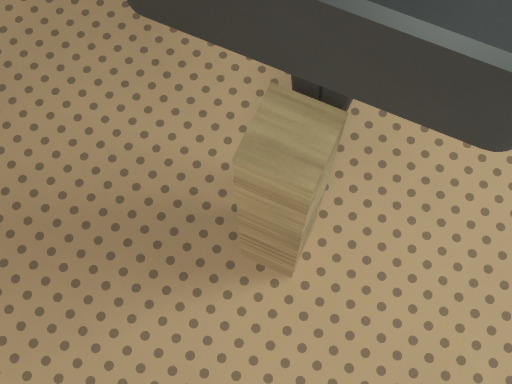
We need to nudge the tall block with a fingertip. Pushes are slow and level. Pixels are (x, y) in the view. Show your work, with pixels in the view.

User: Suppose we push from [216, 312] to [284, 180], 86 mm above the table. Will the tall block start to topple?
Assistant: Center of mass: [283, 199]
The push is 86 mm up, and the edge of the base is 15 mm past the center of mass.
Tipping takes table friction over about 0.2, and most tables have more.
Answer: Yes.
